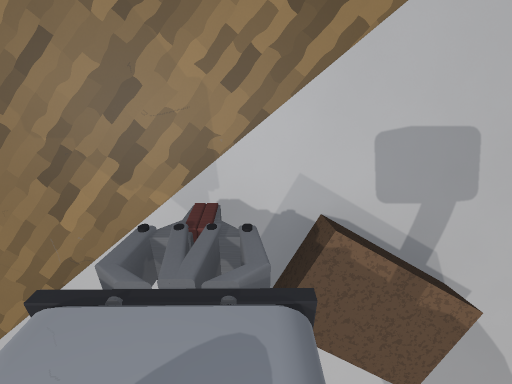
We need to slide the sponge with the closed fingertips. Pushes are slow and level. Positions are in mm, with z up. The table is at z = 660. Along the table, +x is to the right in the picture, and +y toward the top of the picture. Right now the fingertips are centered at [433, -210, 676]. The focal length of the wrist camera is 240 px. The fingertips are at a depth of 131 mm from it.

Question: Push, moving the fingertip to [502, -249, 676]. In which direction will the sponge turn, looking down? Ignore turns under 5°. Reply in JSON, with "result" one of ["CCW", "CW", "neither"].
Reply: {"result": "neither"}

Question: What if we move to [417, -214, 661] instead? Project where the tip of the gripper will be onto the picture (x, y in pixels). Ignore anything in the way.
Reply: [186, 220]

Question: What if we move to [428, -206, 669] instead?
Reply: [202, 211]

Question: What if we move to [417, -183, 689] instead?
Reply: [165, 176]

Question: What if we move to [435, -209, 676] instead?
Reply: [213, 220]
